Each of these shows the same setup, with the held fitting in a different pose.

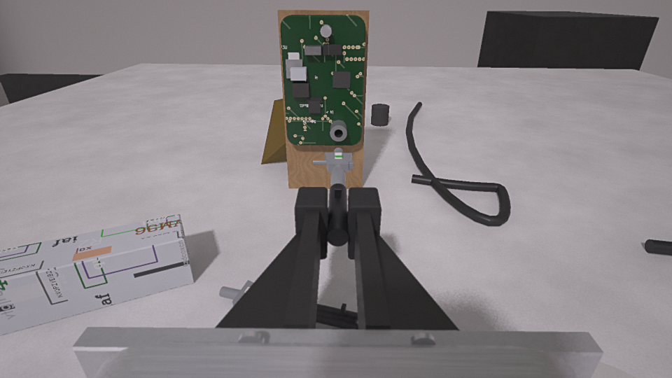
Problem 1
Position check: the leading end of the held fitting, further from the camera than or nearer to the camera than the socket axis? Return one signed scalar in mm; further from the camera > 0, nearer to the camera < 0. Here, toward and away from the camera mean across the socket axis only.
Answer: 0
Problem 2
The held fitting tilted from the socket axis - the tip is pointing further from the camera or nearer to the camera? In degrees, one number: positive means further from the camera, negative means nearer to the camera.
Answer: 0
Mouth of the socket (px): [338, 133]
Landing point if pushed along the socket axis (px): [338, 133]
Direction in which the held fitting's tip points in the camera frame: [0.01, -0.47, 0.88]

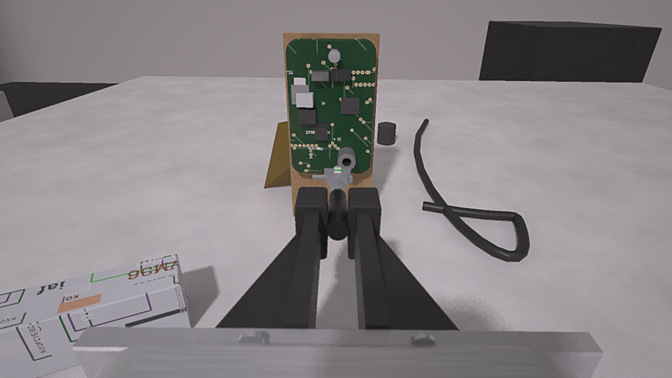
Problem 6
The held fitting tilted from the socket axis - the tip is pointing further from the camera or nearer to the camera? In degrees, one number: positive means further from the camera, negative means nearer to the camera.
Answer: +8
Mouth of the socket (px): [346, 162]
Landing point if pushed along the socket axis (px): [337, 162]
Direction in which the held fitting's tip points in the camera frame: [0.00, -0.32, 0.95]

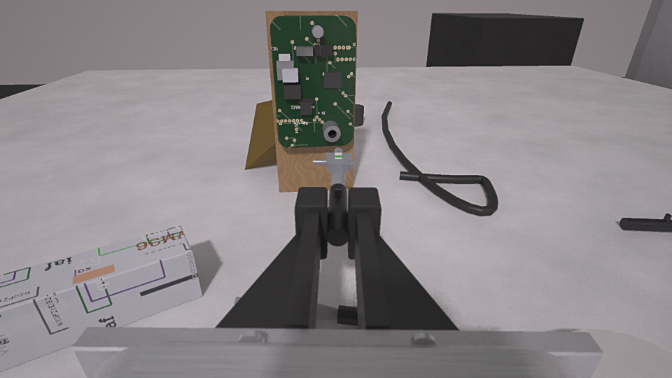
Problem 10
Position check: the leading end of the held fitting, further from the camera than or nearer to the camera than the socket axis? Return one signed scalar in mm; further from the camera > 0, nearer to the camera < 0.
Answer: 0
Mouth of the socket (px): [332, 134]
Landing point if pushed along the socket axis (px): [332, 134]
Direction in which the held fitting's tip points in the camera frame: [0.01, -0.47, 0.88]

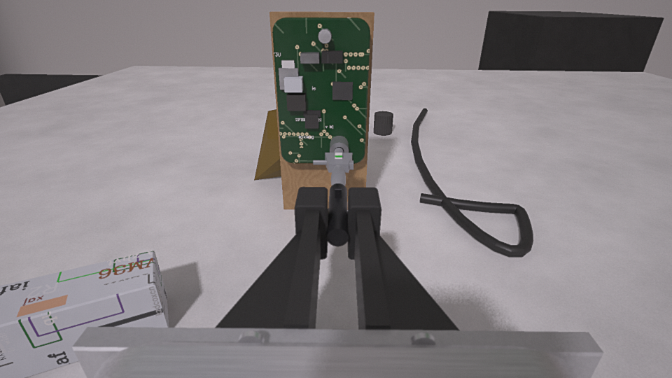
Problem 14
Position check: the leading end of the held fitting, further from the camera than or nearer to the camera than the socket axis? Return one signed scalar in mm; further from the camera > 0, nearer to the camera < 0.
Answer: 0
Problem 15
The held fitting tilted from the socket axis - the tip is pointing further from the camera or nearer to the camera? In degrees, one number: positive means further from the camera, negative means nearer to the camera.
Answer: 0
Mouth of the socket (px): [339, 151]
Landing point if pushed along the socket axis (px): [338, 151]
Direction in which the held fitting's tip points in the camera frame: [0.01, -0.47, 0.88]

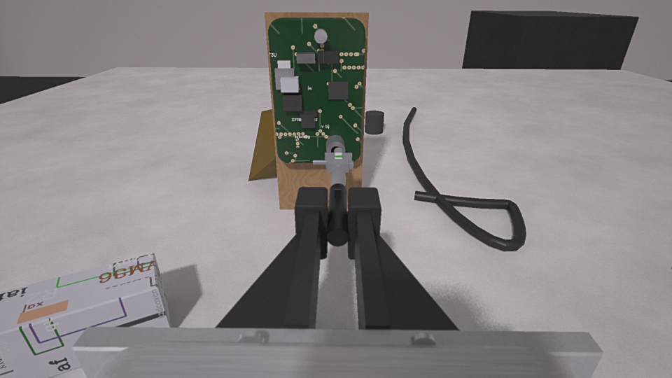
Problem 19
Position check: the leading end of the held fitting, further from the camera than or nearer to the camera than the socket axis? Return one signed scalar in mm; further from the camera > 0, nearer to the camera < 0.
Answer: 0
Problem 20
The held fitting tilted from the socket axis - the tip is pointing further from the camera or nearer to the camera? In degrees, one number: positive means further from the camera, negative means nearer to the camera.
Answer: 0
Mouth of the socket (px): [335, 150]
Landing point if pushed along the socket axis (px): [338, 150]
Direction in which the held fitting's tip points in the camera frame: [0.01, -0.47, 0.88]
